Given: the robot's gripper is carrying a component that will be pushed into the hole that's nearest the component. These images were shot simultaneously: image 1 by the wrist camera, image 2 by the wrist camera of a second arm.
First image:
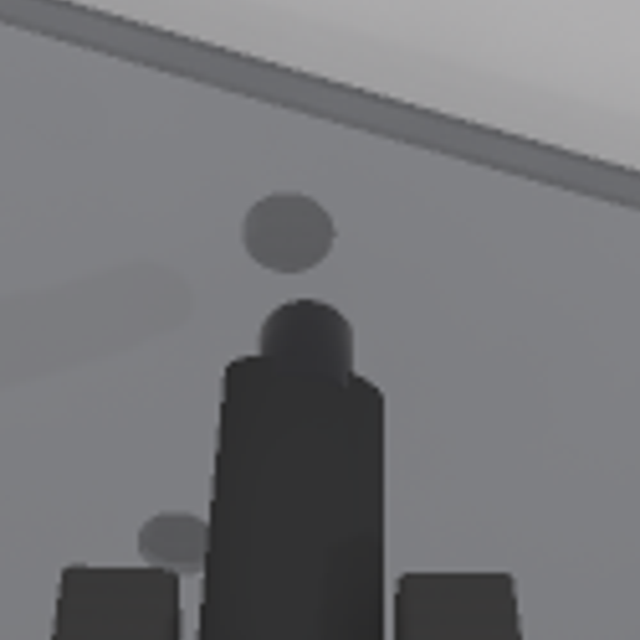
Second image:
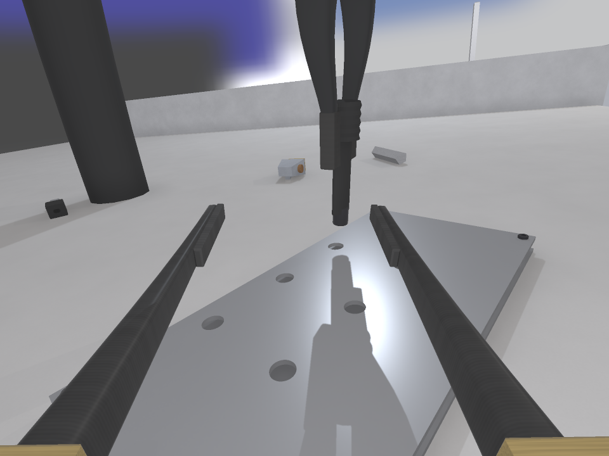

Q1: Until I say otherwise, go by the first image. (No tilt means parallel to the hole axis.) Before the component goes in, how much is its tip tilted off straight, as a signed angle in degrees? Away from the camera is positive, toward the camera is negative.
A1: -6°

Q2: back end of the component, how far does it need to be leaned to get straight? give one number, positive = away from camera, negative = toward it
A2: -6°
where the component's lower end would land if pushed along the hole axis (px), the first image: (308, 258)

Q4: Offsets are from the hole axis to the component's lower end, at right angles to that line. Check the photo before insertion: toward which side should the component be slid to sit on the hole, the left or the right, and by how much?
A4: The left, 2 mm

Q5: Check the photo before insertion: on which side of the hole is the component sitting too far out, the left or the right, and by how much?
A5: The right, 2 mm

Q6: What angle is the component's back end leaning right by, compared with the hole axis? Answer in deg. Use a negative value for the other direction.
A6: -1
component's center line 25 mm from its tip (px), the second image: (341, 184)
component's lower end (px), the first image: (307, 335)
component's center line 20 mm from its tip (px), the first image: (300, 471)
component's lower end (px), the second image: (340, 223)
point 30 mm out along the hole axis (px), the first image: (281, 394)
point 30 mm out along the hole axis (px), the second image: (332, 201)

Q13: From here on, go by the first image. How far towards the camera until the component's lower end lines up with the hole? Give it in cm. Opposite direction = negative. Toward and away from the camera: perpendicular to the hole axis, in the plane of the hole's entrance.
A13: 0.3

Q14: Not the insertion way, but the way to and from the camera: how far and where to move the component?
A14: 3 mm closer to the camera
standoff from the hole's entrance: 1.5 cm
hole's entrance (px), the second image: (335, 246)
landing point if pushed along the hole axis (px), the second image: (341, 245)
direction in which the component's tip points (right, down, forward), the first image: [-0.03, -0.48, 0.88]
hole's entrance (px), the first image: (288, 233)
